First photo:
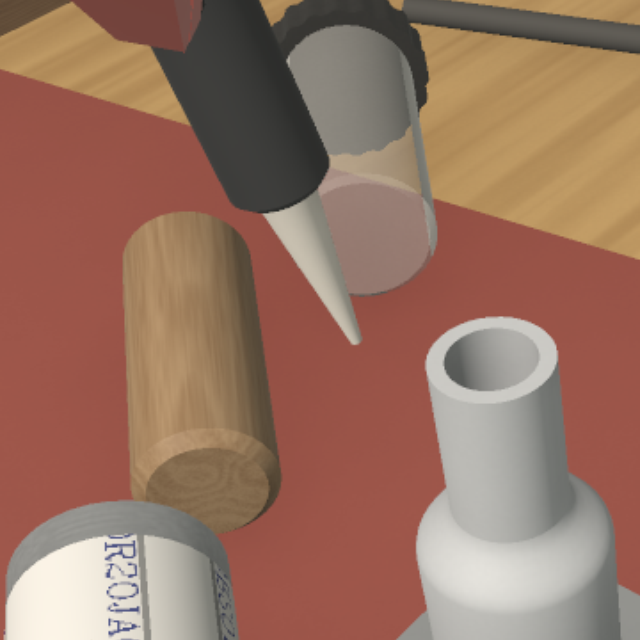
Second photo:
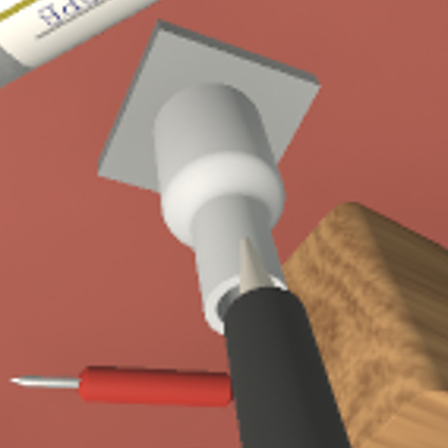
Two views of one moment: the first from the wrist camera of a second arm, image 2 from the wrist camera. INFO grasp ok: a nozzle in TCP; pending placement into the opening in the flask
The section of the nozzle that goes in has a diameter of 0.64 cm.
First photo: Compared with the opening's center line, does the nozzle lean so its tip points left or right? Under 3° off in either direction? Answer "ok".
Right

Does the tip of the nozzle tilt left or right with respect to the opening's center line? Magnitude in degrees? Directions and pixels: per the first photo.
11° right

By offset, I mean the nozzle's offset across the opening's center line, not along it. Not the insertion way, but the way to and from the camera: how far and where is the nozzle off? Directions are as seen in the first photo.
5.1 mm too far from the camera

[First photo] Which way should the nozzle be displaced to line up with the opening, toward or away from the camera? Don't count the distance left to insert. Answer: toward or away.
toward

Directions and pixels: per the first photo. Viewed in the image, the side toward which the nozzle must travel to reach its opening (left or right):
Right

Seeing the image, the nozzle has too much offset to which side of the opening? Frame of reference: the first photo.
The left

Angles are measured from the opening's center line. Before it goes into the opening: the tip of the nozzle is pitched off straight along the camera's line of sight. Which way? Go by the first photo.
Toward the lens
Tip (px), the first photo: [356, 340]
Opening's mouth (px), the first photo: [491, 358]
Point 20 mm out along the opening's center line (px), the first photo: [470, 202]
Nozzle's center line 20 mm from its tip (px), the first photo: [284, 189]
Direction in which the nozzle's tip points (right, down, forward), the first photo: [0.26, 0.68, 0.69]
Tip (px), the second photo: [245, 240]
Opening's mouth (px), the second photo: [247, 306]
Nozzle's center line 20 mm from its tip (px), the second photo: [264, 316]
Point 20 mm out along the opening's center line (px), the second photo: [270, 406]
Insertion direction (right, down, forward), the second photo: [-0.15, -0.54, 0.83]
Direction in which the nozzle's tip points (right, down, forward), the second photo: [-0.10, -0.37, 0.92]
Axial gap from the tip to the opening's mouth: 1.2 mm
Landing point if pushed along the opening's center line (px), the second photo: [244, 235]
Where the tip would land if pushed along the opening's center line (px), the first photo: [358, 349]
